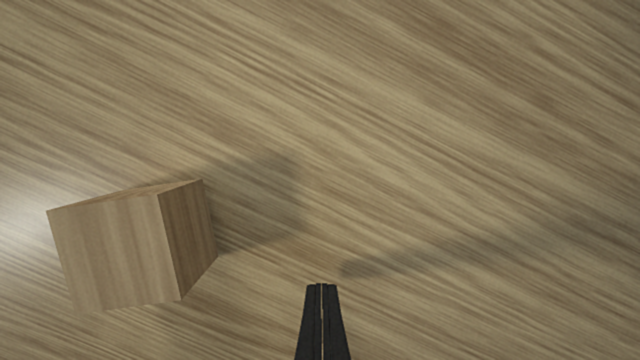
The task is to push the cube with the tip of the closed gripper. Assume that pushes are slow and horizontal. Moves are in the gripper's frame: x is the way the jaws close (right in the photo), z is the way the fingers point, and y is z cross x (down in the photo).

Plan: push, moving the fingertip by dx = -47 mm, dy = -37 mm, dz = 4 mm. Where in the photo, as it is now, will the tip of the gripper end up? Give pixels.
(177, 185)

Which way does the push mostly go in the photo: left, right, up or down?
left

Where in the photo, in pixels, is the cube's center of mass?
(147, 237)

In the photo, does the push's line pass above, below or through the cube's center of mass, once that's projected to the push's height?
Above it

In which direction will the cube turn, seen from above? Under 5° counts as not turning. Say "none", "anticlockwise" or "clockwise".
anticlockwise
